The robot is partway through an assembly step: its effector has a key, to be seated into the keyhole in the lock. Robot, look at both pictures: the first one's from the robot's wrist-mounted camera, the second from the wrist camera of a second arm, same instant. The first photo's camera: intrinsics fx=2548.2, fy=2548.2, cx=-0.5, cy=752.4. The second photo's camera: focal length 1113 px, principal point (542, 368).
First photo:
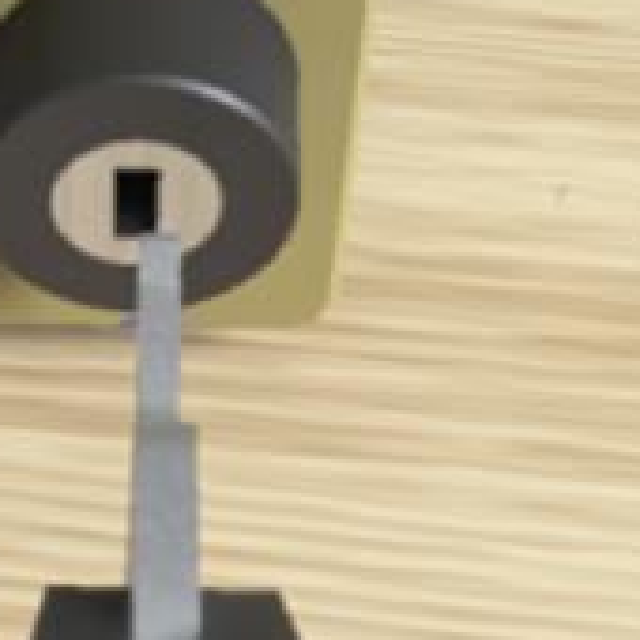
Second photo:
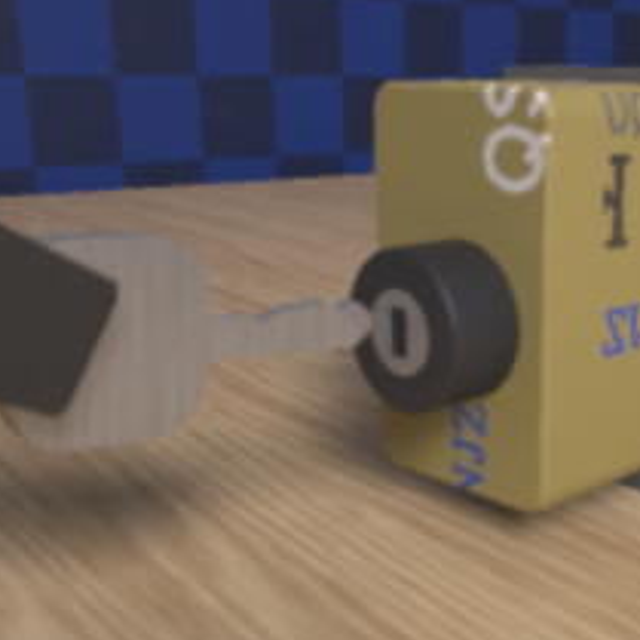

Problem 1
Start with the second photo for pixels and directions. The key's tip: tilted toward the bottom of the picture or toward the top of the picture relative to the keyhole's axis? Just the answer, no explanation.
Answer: down
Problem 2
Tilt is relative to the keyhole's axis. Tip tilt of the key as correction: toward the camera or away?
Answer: As correction, the tip should be tilted 1.5° toward the camera.
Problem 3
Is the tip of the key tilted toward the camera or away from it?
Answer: away
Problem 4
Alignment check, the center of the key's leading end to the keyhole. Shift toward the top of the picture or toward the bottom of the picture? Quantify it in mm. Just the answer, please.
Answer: down, 2.8 mm
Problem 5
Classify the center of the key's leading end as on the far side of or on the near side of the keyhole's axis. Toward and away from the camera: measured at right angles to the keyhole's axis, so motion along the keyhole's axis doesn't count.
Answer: near side
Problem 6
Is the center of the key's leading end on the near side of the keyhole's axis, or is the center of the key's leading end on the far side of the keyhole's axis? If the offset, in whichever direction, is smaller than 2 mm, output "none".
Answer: near side
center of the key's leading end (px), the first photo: (158, 244)
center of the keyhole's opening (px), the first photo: (136, 203)
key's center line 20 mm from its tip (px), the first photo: (157, 443)
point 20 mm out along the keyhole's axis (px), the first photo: (133, 410)
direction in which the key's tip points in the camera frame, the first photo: [0.04, -0.79, 0.61]
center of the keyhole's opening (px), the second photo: (399, 332)
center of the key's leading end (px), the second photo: (365, 319)
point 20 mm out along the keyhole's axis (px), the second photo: (282, 357)
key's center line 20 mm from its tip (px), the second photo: (240, 329)
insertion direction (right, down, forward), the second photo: [0.68, -0.19, 0.71]
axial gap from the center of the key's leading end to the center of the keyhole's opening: 7.3 mm
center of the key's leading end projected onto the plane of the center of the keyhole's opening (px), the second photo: (406, 311)
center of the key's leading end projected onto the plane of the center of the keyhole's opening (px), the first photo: (159, 171)
